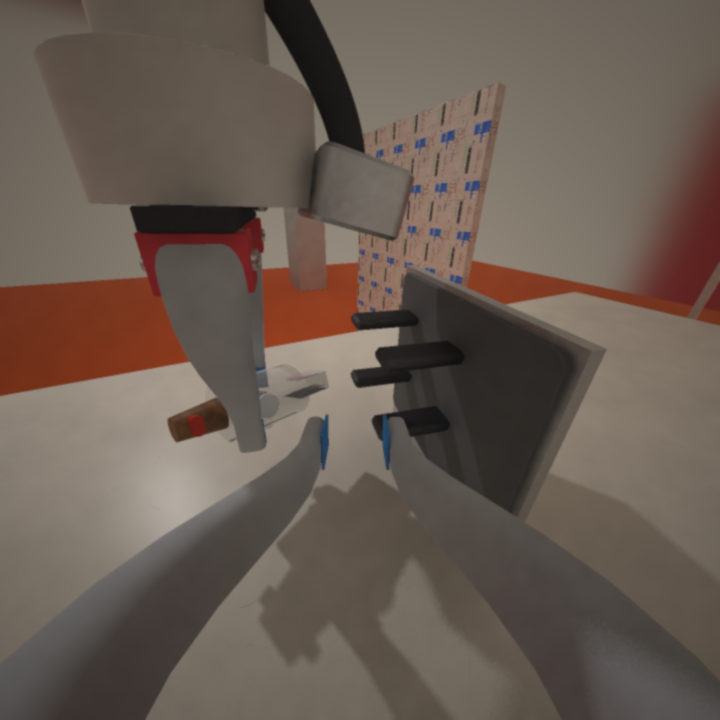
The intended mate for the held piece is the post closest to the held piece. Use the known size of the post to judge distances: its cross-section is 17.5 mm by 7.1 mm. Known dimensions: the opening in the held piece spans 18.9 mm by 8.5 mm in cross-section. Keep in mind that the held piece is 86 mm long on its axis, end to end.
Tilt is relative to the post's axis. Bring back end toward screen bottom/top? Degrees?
Toward screen top, 10.8°

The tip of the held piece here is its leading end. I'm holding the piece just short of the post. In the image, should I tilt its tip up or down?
Down

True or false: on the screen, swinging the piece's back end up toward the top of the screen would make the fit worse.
False

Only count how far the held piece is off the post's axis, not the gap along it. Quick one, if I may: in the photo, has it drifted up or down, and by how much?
Up, 3 mm

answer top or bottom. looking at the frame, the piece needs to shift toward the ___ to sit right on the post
bottom

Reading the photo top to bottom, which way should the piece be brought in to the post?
Toward the bottom

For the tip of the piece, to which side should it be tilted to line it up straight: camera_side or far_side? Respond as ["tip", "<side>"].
["tip", "camera_side"]

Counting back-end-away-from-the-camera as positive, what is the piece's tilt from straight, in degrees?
-31.3 degrees

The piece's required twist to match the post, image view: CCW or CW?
CW

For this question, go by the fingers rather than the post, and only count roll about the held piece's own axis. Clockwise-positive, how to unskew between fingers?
+25.2°

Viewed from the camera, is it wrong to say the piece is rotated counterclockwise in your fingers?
No

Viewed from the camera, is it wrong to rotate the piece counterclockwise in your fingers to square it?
Yes
